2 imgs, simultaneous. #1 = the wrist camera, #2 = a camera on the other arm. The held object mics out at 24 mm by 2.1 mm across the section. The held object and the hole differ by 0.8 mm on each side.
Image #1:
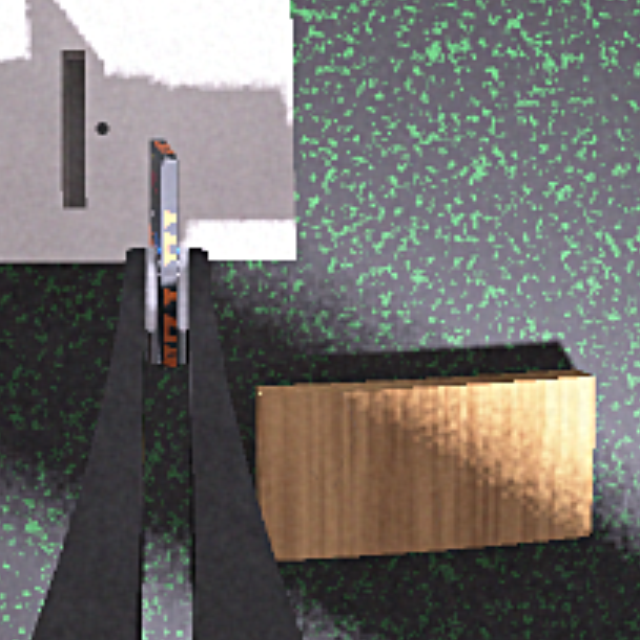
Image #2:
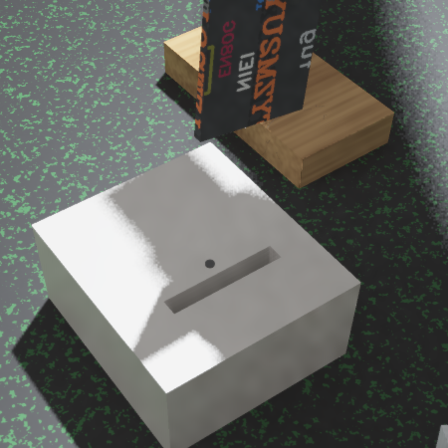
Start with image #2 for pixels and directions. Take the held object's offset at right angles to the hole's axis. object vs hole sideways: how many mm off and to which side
4 mm, right

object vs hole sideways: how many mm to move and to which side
4 mm, left

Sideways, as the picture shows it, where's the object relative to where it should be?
Too far right

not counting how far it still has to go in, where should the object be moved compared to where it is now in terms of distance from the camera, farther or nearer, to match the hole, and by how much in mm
nearer, 20 mm

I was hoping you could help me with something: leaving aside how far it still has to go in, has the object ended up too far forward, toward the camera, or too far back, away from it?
back

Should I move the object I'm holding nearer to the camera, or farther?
I should move it nearer.

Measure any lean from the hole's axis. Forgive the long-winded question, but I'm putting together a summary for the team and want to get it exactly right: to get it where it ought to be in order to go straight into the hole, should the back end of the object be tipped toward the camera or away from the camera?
Toward

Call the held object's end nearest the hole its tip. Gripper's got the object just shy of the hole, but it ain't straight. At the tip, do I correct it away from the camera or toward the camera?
Away

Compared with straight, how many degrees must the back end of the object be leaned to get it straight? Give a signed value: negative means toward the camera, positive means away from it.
-7°

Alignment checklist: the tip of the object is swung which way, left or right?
left

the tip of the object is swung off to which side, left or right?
left

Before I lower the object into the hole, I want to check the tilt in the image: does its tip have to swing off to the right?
Yes
